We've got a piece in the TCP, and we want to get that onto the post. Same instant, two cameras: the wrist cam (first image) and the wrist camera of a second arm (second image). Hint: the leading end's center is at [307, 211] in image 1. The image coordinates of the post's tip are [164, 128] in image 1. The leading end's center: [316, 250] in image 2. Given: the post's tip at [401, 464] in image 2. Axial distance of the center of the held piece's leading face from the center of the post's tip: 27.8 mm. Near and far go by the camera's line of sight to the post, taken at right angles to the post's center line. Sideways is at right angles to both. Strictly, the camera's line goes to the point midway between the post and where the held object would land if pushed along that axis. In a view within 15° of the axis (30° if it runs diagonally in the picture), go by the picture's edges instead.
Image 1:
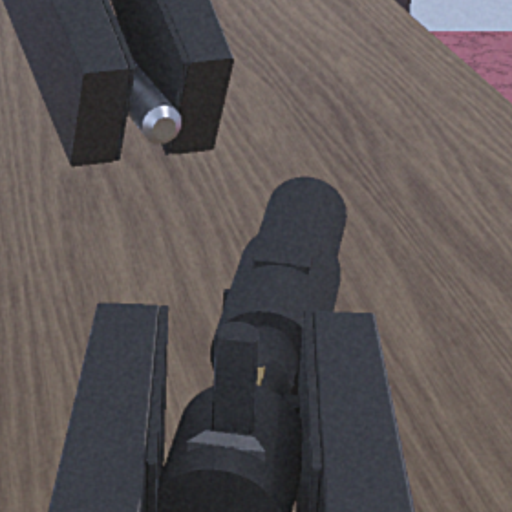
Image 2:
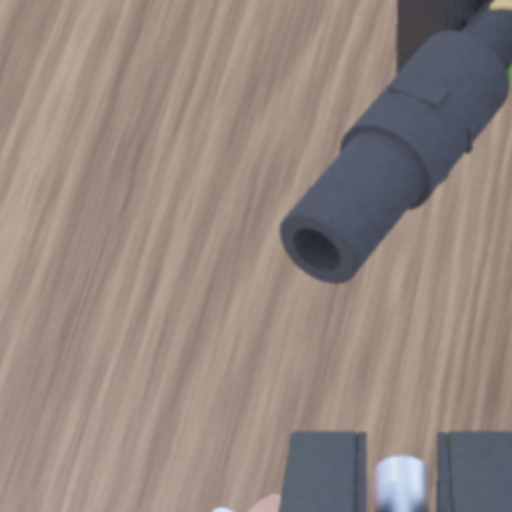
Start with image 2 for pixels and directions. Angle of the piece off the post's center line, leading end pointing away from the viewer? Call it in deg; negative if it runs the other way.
-2

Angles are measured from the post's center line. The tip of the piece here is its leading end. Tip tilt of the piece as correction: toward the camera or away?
As correction, the tip should be tilted 2° away from the camera.

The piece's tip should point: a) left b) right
b

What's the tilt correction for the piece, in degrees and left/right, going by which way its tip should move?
30° right
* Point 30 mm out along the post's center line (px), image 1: [246, 228]
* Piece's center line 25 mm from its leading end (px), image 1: [276, 319]
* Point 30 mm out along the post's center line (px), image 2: [398, 234]
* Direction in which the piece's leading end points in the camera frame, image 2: [-0.50, 0.65, -0.58]
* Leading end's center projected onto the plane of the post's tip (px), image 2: [311, 464]
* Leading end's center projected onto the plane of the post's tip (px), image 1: [226, 121]

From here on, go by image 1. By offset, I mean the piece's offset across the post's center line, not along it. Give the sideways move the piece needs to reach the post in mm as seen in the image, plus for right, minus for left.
-7 mm
